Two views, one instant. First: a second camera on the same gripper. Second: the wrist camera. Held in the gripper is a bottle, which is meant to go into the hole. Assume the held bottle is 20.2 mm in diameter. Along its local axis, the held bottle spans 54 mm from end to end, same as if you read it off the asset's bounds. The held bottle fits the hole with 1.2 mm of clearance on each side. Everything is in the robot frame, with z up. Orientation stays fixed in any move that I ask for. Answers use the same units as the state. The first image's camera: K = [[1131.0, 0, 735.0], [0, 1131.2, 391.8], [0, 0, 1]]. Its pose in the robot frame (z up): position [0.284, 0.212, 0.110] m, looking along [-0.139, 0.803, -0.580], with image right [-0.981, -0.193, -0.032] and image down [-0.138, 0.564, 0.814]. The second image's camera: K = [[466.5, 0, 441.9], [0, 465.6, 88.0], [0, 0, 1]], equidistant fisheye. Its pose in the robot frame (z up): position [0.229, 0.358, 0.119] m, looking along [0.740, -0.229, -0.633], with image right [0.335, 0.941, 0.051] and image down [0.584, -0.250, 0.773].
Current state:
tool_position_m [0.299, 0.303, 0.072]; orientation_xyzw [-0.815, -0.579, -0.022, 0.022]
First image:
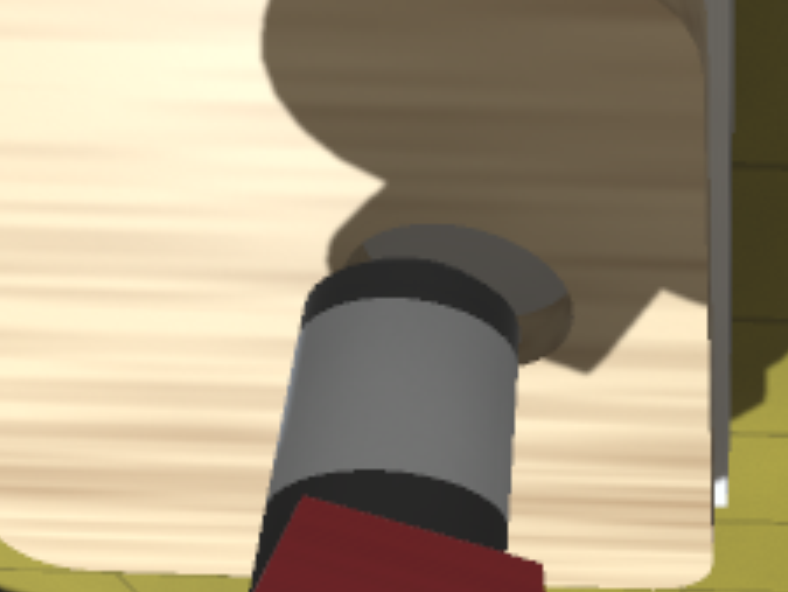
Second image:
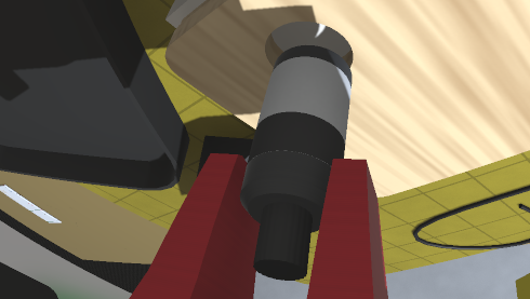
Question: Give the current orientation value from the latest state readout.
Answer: [-0.815, -0.579, -0.022, 0.022]
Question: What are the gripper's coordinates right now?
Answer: [0.299, 0.303, 0.072]
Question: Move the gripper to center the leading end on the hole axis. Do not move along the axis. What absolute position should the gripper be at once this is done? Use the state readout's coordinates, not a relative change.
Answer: [0.295, 0.304, 0.072]
